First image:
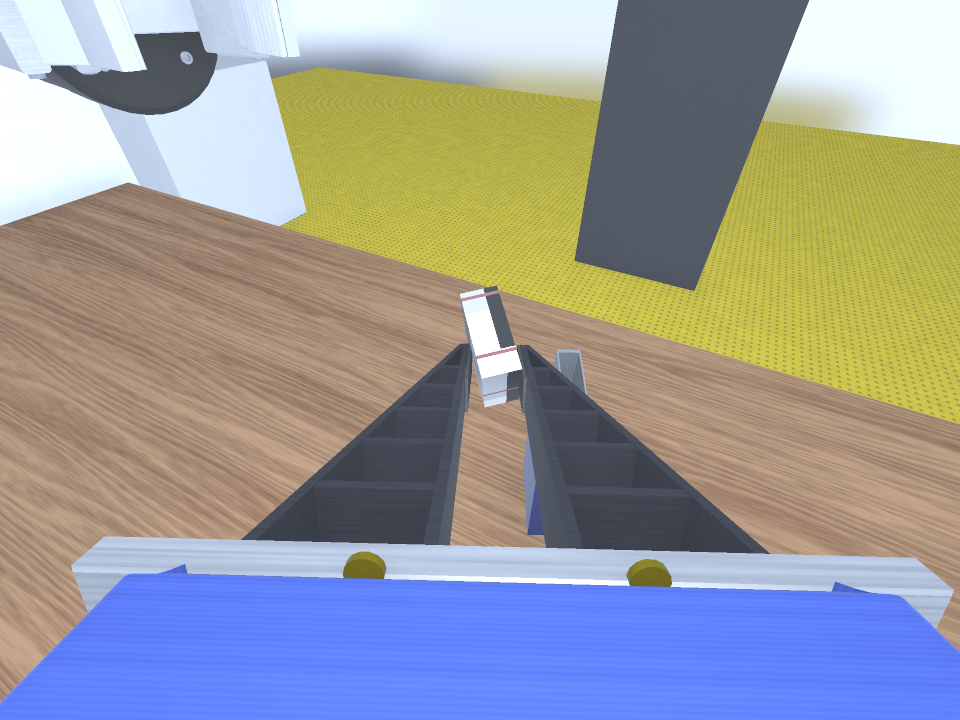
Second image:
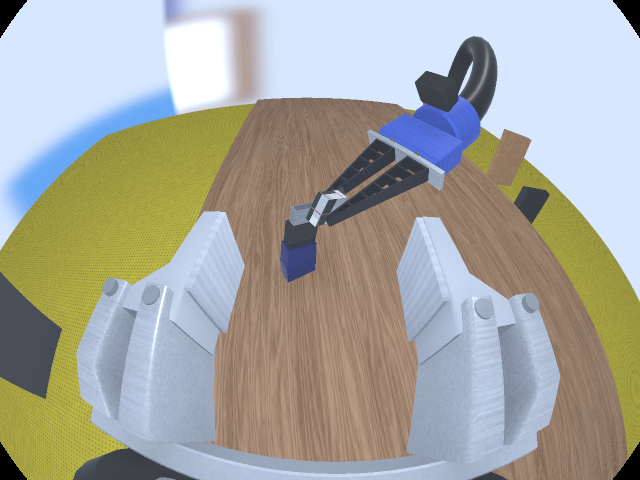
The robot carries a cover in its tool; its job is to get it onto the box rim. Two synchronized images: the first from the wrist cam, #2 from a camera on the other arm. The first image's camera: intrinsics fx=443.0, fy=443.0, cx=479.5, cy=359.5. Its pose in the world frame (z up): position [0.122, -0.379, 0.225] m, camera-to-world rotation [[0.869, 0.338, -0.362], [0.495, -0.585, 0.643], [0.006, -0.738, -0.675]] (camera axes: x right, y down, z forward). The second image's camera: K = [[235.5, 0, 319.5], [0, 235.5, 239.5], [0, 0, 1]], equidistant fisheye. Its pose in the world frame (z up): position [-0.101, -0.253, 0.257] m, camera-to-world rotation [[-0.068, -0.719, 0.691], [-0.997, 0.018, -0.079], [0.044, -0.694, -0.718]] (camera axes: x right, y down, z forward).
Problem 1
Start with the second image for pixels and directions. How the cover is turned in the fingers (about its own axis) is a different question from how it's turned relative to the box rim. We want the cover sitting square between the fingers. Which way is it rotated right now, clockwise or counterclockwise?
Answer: Right now it's rotated counterclockwise, by 15°.
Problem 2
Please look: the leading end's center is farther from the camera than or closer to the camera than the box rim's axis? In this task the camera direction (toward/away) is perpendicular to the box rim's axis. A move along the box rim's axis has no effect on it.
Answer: Closer
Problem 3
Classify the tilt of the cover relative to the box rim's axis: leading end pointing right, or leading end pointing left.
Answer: Left
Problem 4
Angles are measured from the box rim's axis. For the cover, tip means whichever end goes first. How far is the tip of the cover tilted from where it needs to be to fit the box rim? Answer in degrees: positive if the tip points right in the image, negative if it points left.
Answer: -13°
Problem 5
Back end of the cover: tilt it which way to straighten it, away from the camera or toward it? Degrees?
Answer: Toward the camera, 8°
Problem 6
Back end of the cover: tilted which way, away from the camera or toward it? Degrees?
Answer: Away from the camera, 8°
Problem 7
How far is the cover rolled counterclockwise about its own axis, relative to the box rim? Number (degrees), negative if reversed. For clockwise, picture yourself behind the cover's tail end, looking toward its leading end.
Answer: +15
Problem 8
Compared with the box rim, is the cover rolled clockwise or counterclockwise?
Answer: Counterclockwise
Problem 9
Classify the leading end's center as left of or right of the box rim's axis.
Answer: Right
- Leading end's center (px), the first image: (491, 365)
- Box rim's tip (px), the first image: (572, 377)
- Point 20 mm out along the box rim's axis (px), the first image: (581, 342)
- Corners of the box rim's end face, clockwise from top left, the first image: (556, 349), (580, 349), (589, 407), (563, 407)
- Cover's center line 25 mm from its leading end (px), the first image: (490, 335)
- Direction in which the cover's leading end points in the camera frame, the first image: [0.04, 0.40, 0.91]
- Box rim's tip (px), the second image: (304, 206)
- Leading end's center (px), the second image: (320, 220)
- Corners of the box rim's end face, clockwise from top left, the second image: (291, 206), (313, 201), (318, 206), (295, 211)
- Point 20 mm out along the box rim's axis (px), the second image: (307, 189)
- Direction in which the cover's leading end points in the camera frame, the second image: [-0.40, 0.76, 0.52]
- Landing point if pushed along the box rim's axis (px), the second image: (319, 224)
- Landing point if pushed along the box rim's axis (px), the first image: (491, 372)
